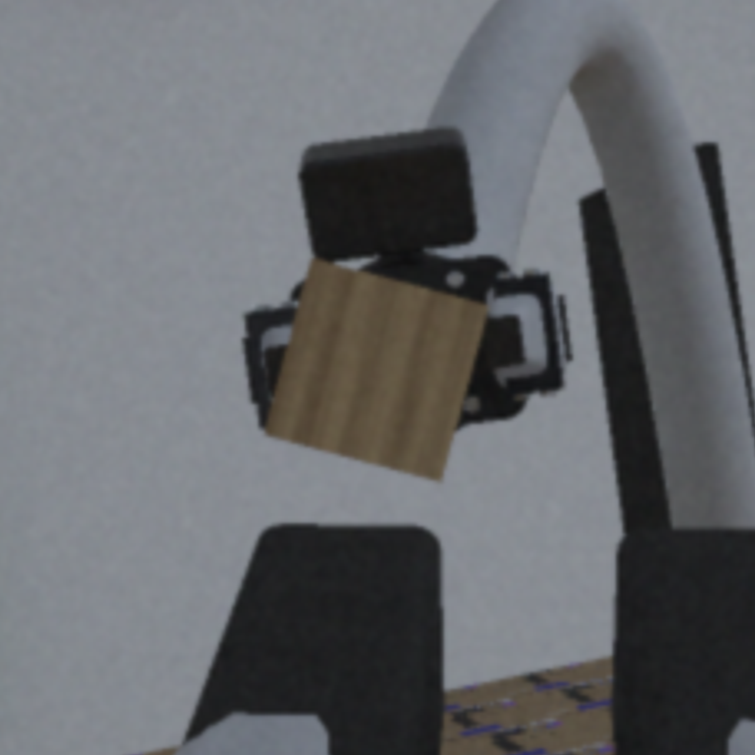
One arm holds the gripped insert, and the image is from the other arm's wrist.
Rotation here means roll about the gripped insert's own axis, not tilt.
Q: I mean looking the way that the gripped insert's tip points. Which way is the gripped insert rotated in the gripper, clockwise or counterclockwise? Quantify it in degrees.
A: 23° counterclockwise
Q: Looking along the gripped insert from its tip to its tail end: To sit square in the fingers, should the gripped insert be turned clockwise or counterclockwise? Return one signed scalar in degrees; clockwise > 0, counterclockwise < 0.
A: -23
